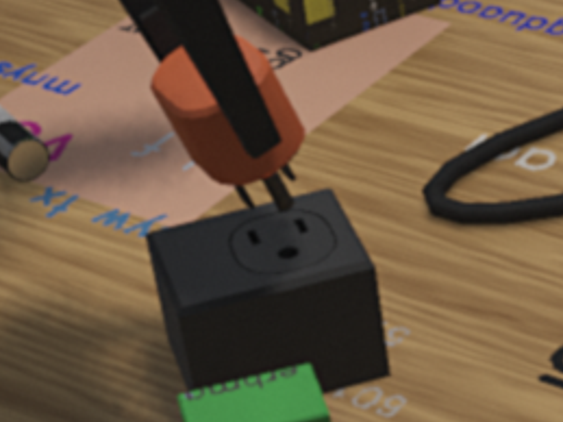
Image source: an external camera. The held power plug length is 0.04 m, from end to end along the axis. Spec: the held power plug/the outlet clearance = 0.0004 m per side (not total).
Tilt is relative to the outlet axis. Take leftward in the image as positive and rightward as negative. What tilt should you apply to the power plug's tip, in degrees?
17°
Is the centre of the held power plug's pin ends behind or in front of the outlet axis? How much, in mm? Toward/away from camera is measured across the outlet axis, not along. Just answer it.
1 mm behind
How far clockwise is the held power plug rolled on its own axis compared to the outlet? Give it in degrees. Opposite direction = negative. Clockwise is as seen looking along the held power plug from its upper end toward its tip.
-10
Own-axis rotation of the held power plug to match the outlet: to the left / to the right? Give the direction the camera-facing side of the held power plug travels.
Left
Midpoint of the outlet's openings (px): (282, 241)
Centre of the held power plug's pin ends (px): (277, 198)
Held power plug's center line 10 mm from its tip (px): (260, 167)
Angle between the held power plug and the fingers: 0 deg
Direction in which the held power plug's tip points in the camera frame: [0.34, 0.69, 0.64]
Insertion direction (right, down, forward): [0.06, 0.78, 0.63]
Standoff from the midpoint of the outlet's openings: 12 mm
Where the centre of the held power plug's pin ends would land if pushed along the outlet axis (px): (284, 238)
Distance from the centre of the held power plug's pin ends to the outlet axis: 1 mm
